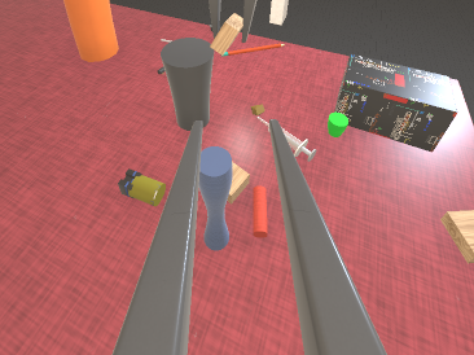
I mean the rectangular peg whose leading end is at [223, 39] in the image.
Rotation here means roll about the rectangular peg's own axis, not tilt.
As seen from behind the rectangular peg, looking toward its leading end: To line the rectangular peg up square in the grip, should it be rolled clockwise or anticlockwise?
Clockwise
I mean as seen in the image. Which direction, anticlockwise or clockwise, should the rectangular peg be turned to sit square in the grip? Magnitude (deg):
Anticlockwise, 27°
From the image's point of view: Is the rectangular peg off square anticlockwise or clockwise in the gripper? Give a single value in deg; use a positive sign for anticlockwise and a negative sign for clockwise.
-27
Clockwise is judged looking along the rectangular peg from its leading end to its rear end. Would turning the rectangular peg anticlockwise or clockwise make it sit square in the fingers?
Anticlockwise
